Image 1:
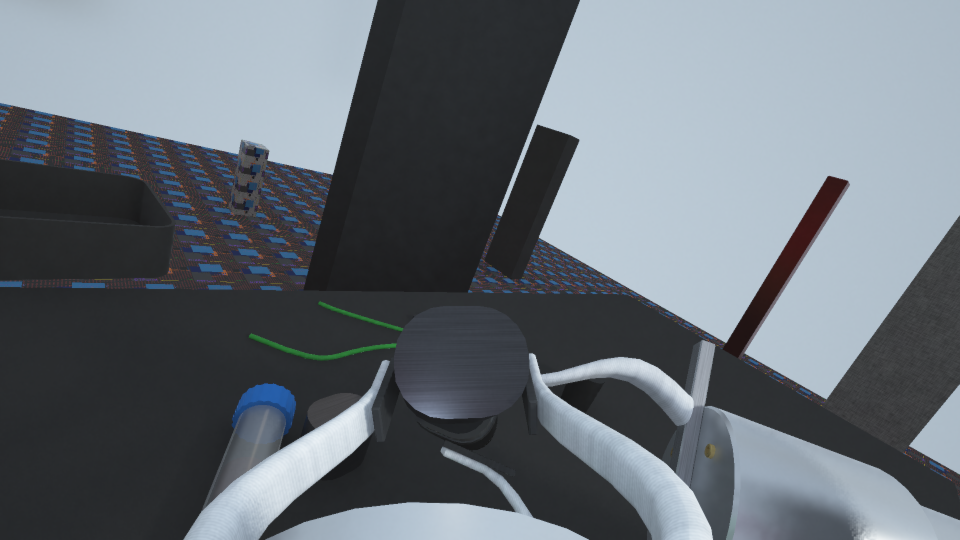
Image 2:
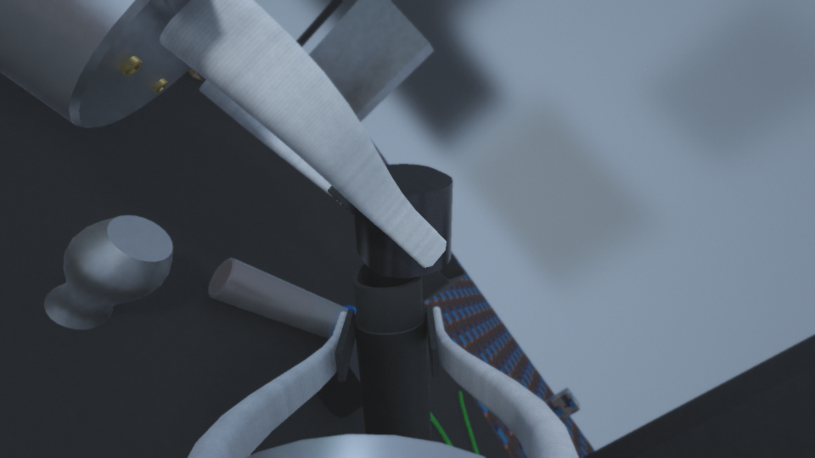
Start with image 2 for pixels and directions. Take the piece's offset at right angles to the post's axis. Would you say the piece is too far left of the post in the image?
No

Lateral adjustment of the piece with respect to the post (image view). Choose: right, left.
Left

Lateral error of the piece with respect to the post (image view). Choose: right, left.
Right

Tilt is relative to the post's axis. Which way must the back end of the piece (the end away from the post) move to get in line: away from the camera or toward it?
Away from the camera

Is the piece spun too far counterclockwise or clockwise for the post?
Counterclockwise
